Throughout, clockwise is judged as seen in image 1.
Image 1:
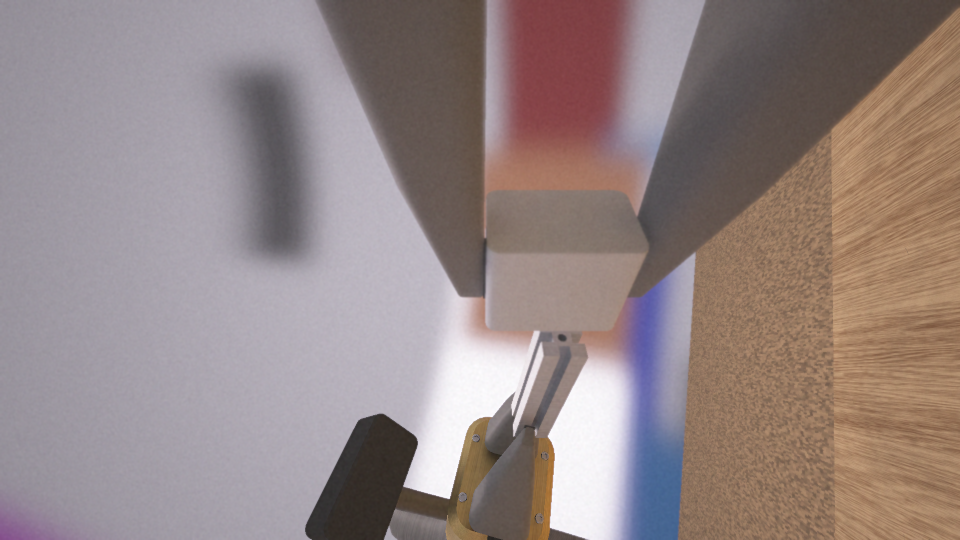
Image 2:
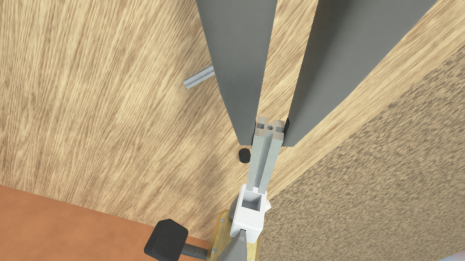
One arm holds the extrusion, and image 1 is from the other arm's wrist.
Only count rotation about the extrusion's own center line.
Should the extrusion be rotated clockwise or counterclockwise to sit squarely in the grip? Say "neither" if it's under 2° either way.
clockwise
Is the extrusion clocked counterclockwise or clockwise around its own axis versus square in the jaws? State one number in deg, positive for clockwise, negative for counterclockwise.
-13
